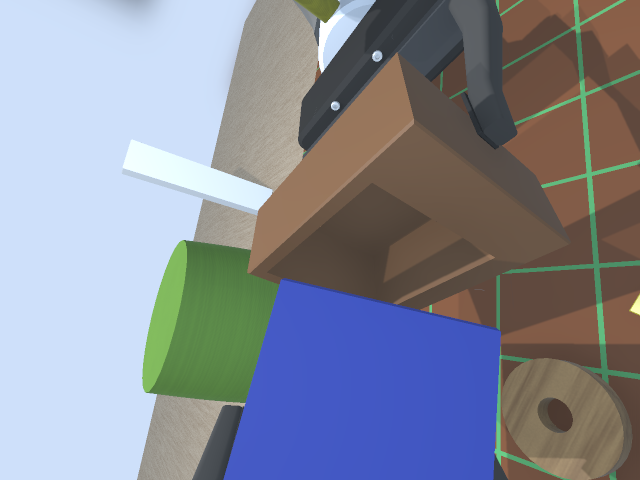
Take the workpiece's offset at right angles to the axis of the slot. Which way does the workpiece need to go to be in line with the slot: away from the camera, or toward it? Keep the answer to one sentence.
It needs to go toward the camera.
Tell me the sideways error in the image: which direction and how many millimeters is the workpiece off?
Left, 3 mm
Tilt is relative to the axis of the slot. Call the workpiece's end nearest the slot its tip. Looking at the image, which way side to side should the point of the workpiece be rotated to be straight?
Left
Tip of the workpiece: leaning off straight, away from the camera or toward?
Toward
